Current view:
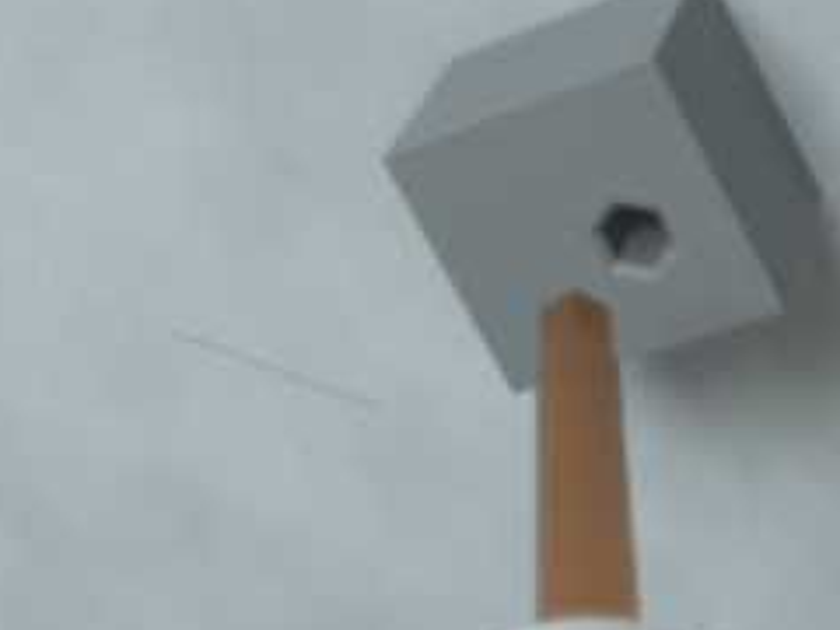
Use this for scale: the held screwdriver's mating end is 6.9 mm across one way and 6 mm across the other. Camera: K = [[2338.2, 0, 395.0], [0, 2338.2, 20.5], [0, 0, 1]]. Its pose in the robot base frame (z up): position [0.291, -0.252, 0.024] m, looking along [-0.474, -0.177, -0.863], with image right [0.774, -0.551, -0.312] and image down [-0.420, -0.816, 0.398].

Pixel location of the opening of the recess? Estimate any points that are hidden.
[635, 241]

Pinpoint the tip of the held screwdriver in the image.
[575, 324]

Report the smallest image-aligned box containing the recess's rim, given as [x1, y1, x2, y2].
[599, 209, 670, 272]

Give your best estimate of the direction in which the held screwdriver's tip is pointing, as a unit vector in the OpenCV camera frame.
[0.06, -0.27, 0.96]

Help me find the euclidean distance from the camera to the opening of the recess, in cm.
22.4 cm

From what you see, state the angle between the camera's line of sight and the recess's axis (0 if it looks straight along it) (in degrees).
32°

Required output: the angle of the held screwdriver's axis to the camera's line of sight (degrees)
23°

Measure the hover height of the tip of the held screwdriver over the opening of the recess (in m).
0.0208 m

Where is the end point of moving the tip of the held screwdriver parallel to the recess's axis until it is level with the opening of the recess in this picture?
[629, 211]

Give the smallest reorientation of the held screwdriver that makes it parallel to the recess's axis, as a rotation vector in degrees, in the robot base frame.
[-1, -17, 0]

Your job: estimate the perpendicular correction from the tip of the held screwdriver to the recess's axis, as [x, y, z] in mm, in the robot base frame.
[-1.2, -2.9, 0.0]

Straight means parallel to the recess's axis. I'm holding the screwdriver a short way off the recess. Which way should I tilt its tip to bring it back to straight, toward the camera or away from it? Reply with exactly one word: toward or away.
toward

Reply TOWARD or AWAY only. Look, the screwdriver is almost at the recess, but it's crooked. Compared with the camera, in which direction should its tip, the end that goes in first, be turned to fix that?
TOWARD

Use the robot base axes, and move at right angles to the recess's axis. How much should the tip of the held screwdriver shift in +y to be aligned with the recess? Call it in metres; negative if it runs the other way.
-0.0029

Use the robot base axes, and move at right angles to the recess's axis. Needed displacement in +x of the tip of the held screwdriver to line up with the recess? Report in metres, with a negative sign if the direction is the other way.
-0.0012

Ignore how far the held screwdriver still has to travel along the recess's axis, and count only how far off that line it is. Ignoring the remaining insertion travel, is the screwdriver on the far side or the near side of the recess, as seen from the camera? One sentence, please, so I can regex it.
It is on the near side.

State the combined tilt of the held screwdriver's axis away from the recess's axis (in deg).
17°
